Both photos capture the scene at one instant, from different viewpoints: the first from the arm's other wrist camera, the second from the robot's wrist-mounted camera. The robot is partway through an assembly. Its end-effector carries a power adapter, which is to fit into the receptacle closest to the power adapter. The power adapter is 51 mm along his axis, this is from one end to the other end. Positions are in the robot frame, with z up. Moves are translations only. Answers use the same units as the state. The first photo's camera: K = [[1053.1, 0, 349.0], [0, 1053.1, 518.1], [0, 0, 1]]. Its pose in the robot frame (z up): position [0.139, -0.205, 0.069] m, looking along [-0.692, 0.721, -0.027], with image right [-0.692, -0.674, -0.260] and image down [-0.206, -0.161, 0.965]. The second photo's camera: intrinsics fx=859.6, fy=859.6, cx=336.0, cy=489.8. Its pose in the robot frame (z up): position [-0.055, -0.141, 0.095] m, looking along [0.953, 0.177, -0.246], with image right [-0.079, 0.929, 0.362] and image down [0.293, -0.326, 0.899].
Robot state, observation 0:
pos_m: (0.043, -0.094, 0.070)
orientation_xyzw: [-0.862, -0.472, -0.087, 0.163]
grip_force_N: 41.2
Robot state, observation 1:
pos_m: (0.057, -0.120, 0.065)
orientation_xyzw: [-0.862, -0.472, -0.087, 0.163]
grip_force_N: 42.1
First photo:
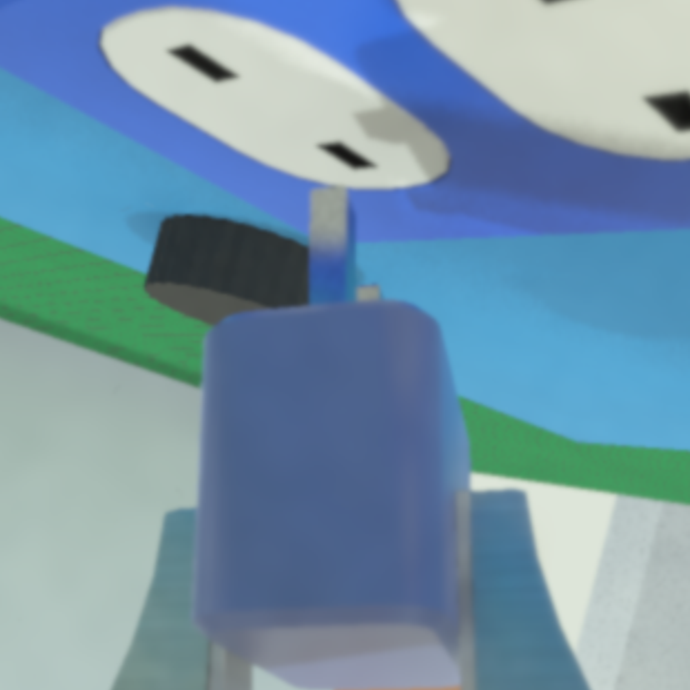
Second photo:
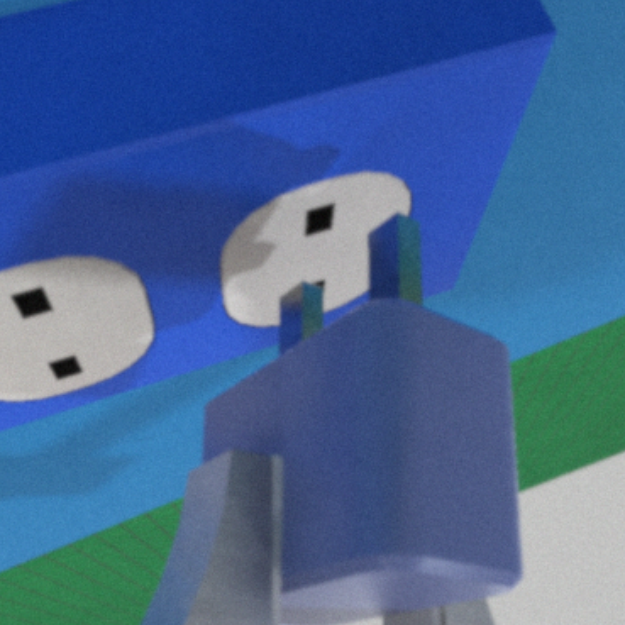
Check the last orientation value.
[-0.862, -0.472, -0.087, 0.163]
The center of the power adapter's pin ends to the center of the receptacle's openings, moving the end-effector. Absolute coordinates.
(0.072, -0.120, 0.055)
